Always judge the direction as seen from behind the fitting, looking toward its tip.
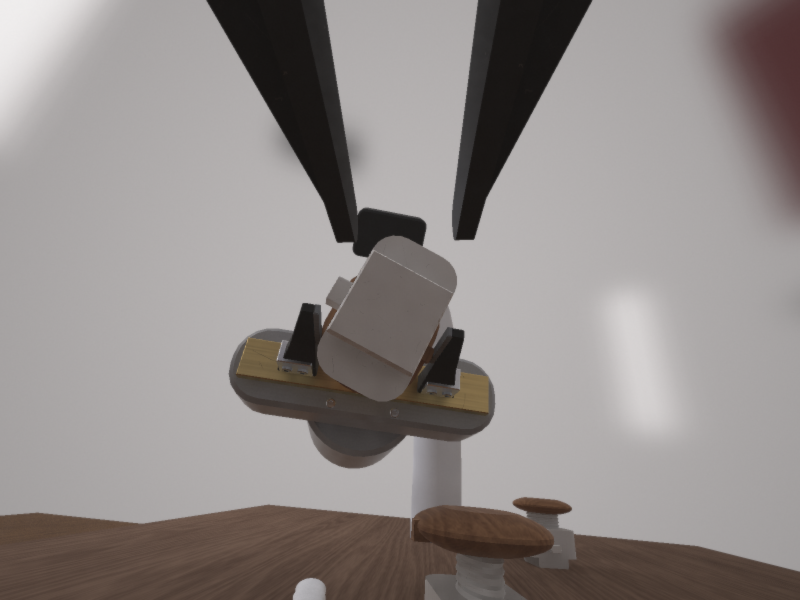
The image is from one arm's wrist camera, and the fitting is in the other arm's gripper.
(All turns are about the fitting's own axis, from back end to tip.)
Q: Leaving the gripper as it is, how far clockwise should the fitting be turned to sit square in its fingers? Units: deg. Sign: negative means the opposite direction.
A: 19
